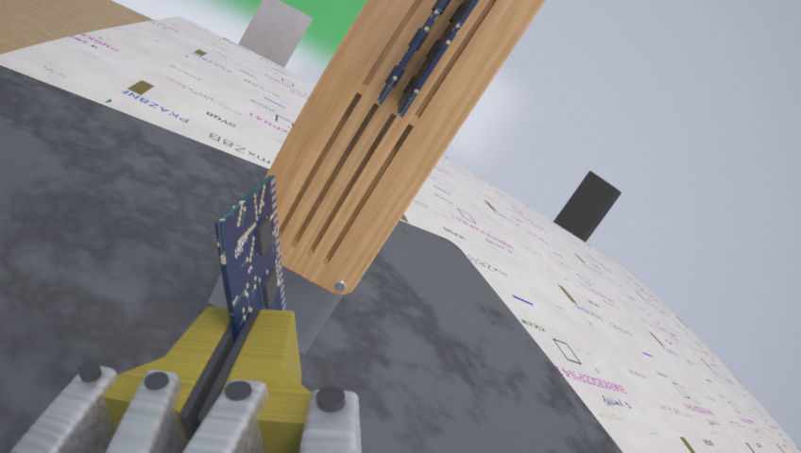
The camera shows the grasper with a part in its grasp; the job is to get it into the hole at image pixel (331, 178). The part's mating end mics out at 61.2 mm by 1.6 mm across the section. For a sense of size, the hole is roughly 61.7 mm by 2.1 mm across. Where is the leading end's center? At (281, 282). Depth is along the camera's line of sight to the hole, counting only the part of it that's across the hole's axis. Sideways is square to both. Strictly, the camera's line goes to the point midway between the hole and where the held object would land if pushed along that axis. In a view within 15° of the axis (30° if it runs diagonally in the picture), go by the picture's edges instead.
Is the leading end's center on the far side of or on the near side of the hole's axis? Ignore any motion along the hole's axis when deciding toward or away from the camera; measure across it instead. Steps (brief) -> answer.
Leading end at (281, 282), hole at (331, 178)
Gap along the axis ≈ 44.3 mm
Pushed straight in, it lands at (309, 226)
Its miss has a component of 52.7 px to the far side
Scale that way ≈ 2.6 px/mm
Offset = 52.7 / 2.6 = 20.3 mm
Final answer: far side
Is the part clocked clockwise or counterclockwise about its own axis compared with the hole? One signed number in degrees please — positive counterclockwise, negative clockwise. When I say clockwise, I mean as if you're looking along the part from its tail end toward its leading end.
+31
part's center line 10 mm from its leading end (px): (271, 299)
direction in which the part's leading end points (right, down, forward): [0.01, -0.34, 0.94]
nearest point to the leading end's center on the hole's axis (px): (308, 222)
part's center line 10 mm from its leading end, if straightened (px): (272, 300)
